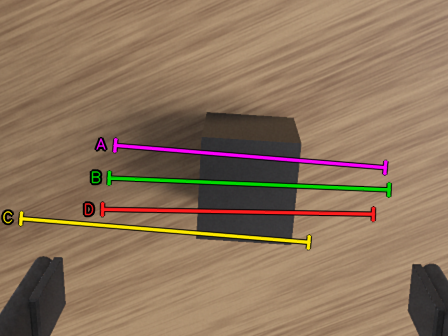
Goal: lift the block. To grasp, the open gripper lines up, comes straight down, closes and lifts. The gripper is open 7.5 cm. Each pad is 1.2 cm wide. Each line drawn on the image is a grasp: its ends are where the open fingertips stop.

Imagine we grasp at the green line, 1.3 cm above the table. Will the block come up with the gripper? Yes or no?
Yes
